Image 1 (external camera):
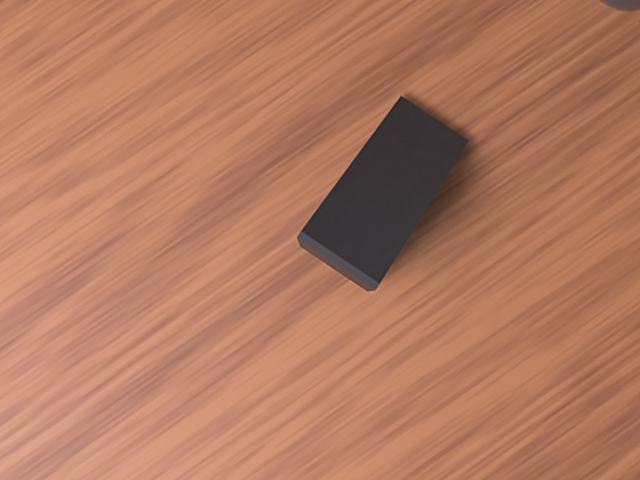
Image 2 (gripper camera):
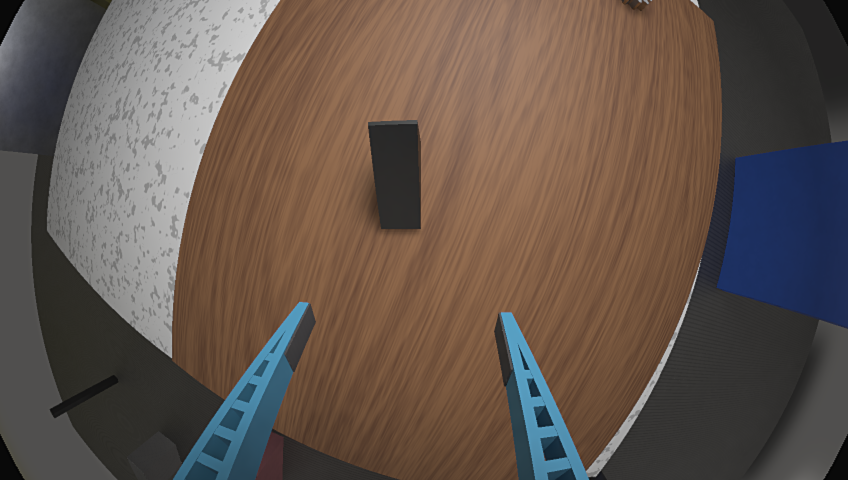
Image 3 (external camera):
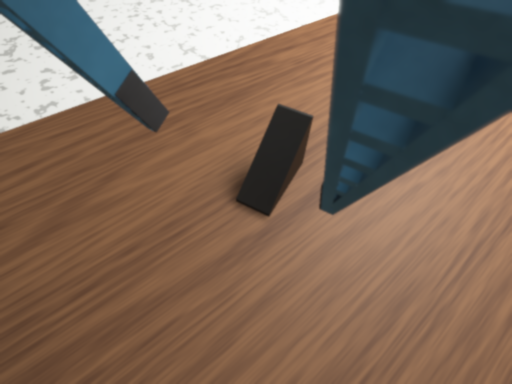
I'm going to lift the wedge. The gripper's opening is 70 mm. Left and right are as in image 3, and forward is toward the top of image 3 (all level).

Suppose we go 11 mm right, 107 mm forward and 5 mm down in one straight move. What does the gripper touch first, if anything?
Nothing
